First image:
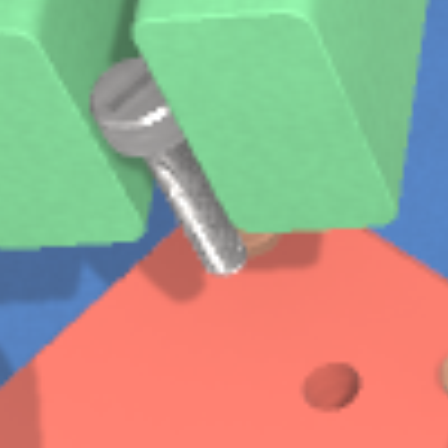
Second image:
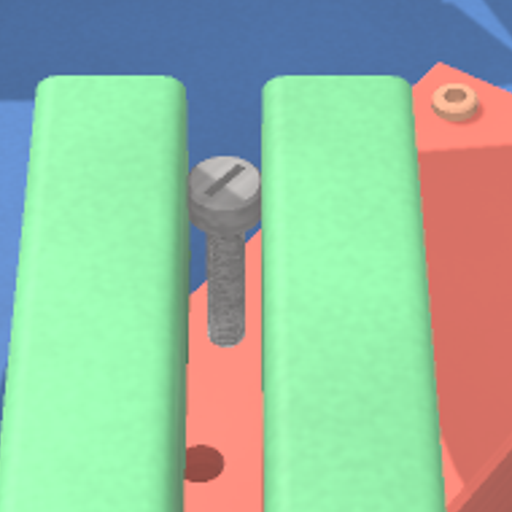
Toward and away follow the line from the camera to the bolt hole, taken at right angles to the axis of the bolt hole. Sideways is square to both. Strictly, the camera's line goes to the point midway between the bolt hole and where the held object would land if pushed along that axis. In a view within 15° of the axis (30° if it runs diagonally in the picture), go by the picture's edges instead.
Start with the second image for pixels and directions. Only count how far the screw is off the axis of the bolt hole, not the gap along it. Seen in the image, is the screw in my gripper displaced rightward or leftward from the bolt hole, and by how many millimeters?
Rightward, 3.0 mm
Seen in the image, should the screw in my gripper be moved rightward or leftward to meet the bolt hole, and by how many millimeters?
Leftward, 3.0 mm
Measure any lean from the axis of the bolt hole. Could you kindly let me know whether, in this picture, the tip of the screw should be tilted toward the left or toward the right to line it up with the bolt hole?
The tip should be tilted toward the right.
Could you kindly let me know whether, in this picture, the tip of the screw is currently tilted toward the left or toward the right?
The tip is tilted toward the left.
